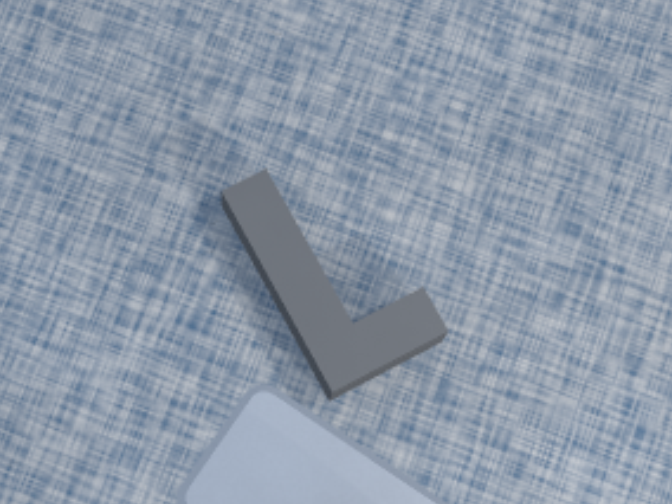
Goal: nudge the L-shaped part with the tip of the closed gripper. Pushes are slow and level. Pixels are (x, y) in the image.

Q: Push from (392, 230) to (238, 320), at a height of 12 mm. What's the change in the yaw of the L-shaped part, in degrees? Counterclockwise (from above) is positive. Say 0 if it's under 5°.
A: 28

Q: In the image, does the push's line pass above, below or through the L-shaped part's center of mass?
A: Above it

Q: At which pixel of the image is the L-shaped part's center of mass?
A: (323, 297)
